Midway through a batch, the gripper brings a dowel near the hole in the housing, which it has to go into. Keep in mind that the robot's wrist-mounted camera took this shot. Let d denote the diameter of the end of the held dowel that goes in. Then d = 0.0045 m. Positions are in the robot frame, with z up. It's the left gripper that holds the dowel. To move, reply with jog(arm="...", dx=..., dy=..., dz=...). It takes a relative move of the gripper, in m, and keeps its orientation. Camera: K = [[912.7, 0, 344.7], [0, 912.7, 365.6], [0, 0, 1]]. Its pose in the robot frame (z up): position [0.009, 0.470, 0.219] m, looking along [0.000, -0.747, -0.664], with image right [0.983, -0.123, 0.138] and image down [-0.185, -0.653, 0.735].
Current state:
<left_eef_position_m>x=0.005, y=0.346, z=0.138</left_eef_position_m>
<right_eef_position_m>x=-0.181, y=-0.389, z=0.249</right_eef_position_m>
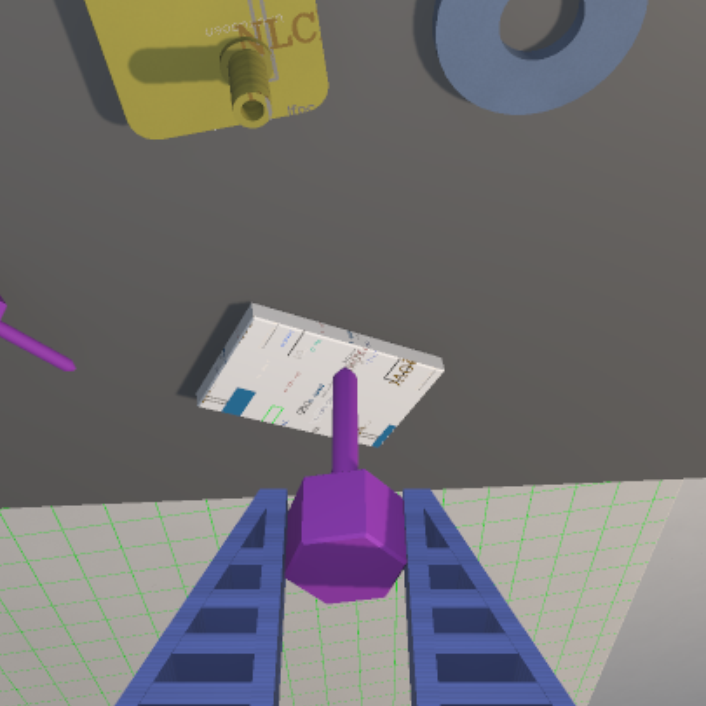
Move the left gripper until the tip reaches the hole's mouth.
jog(arm="left", dx=-0.010, dy=0.010, dz=-0.076)
